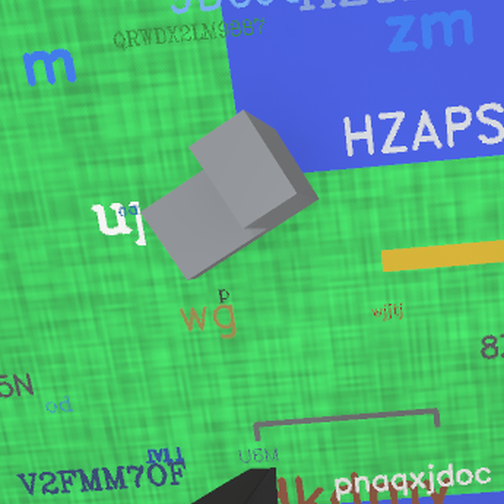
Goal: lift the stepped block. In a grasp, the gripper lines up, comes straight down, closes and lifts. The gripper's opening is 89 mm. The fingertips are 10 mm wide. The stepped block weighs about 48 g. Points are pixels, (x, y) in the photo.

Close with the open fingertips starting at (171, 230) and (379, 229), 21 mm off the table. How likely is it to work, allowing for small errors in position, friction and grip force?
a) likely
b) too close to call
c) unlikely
c
